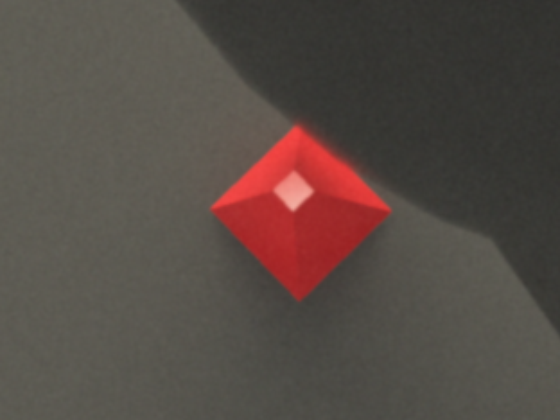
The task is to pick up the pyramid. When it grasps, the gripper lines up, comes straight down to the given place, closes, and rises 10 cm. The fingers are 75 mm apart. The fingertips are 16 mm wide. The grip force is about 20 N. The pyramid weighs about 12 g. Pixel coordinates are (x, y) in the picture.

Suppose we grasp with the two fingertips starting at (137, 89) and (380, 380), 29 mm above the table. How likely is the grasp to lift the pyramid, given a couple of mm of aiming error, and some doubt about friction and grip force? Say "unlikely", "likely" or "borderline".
borderline
